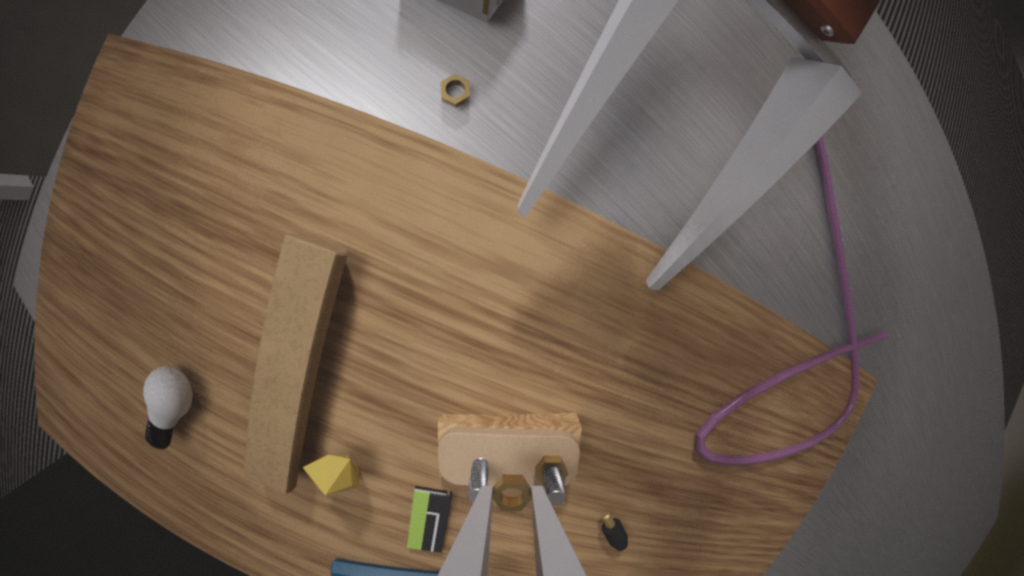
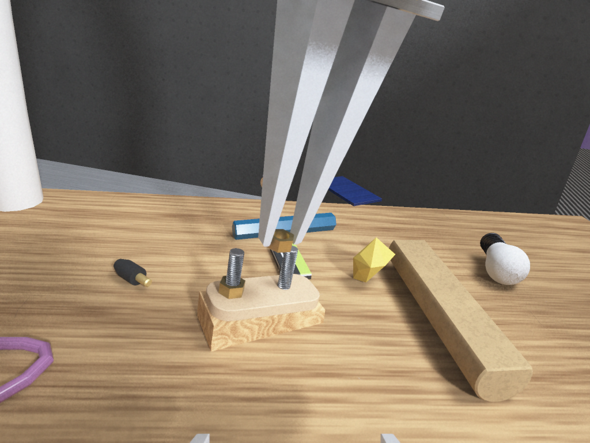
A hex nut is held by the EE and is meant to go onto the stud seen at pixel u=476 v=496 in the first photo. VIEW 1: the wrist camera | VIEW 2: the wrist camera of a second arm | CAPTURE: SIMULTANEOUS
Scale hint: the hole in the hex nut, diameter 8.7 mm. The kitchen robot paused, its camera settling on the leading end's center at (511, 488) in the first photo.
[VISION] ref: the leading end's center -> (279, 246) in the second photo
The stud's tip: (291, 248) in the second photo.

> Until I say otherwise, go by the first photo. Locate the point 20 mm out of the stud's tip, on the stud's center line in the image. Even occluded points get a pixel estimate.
(472, 527)

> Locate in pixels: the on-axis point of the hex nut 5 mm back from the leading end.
(511, 495)

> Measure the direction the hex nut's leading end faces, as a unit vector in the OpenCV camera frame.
[0.00, -0.09, 1.00]

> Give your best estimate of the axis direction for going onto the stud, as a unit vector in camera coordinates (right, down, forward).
[0.00, -0.13, 0.99]

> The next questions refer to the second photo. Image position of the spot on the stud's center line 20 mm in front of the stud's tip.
(298, 216)

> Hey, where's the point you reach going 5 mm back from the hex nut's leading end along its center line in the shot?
(280, 238)

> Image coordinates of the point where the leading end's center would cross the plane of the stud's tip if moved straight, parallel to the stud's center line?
(276, 259)

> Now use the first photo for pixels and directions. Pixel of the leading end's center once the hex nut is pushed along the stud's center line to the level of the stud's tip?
(511, 477)

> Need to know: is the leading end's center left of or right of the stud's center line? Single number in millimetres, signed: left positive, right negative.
-13.6

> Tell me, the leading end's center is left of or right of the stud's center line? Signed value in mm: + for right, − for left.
13.6

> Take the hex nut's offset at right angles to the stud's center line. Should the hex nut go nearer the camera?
No
